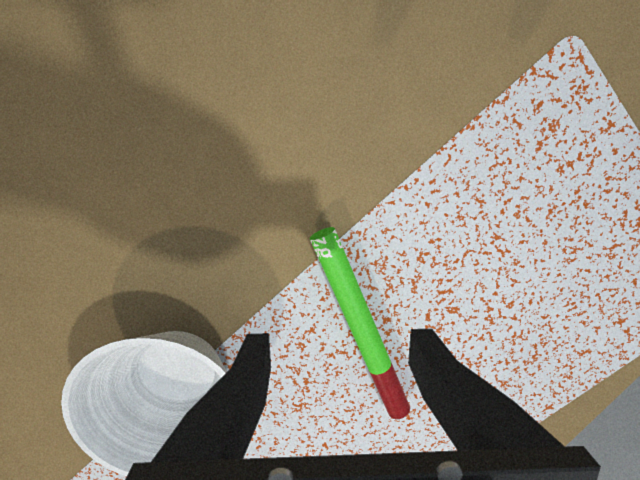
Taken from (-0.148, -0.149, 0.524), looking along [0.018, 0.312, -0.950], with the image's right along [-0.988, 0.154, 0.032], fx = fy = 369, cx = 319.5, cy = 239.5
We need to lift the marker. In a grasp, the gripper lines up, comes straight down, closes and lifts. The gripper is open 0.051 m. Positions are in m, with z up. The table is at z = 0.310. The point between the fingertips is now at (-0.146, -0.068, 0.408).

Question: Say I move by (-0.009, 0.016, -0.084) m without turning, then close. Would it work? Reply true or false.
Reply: false

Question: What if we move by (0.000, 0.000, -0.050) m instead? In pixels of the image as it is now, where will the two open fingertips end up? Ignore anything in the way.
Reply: (280, 290) and (382, 287)

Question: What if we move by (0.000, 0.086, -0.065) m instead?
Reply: (308, 406) and (392, 404)
